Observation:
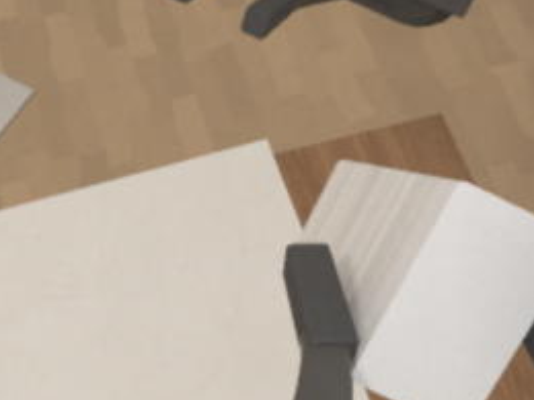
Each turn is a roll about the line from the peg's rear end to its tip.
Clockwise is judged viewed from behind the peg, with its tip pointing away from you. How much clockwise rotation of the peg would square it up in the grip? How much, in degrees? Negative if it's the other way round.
-26
